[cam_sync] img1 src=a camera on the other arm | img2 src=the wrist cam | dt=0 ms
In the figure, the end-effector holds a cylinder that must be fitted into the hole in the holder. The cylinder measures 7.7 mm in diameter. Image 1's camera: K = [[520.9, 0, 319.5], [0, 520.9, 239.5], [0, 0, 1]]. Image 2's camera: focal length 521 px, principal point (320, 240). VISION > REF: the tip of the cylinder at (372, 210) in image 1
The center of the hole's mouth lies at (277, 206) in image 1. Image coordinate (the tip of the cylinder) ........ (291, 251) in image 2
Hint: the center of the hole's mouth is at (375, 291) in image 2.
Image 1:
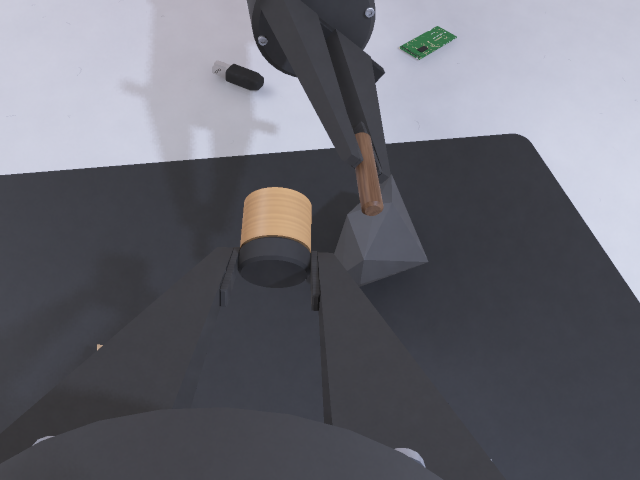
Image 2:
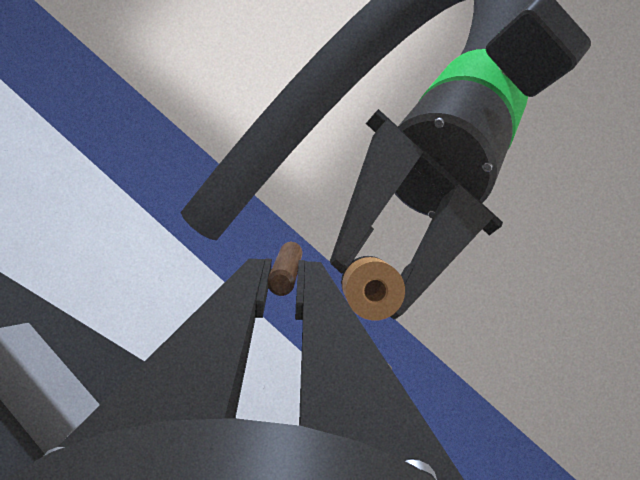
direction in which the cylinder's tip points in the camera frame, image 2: [0.03, -0.22, 0.98]
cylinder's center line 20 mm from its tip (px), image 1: (365, 169)
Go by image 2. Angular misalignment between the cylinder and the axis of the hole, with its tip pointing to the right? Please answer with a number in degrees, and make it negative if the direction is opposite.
+3
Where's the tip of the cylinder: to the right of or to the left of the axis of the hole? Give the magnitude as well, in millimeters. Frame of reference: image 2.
left, 30.1 mm
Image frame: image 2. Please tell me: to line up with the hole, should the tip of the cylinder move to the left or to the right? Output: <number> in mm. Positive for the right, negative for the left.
+30.1
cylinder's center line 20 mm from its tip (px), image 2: (286, 267)
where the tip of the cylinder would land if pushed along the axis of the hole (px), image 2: (291, 250)
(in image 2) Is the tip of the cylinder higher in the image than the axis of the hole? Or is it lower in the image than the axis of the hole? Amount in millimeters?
higher, 14.7 mm
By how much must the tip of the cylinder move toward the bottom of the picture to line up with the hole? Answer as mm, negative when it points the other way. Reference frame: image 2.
+14.7
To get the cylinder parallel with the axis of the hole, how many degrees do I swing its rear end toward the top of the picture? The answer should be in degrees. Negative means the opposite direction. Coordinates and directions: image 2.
+9
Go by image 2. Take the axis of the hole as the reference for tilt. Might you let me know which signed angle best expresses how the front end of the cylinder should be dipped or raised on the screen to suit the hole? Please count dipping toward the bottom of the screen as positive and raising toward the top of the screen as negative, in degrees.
+9°
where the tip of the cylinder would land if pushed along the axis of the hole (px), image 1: (373, 225)
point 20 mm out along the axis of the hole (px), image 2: (383, 300)
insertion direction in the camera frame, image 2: [-0.03, -0.06, 1.00]
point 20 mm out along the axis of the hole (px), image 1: (280, 156)
